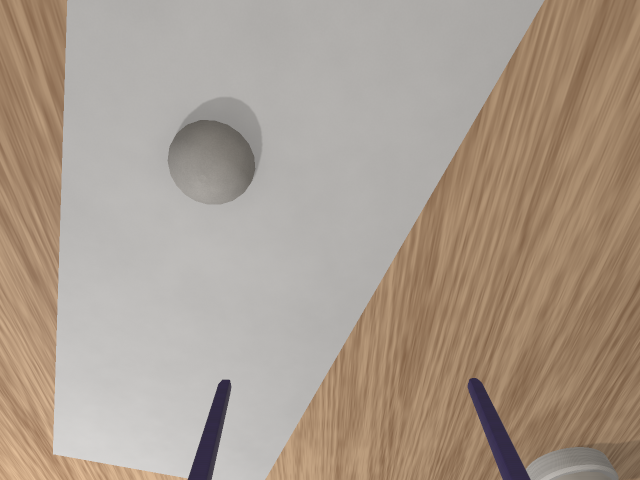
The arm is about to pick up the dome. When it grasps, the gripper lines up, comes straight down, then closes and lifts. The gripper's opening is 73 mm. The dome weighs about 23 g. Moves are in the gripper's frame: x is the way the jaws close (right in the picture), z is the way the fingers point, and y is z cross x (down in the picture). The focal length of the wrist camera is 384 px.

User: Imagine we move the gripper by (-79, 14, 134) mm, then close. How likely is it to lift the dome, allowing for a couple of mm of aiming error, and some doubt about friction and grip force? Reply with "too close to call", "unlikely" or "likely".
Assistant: unlikely
